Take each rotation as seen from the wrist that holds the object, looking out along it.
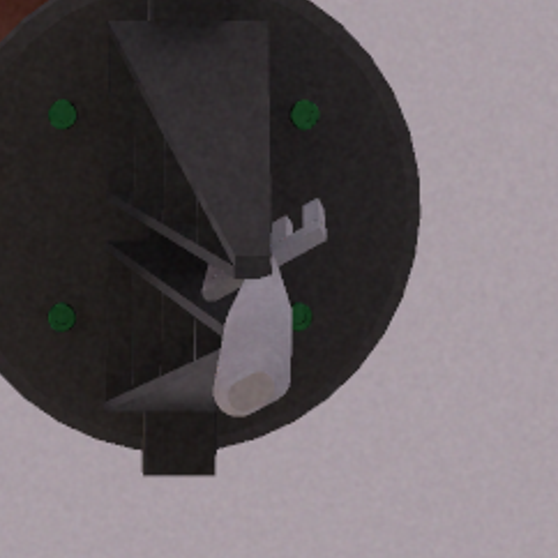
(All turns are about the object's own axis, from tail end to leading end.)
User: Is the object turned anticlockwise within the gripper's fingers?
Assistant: No
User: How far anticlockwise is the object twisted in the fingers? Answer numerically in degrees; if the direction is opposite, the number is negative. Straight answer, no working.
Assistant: -30
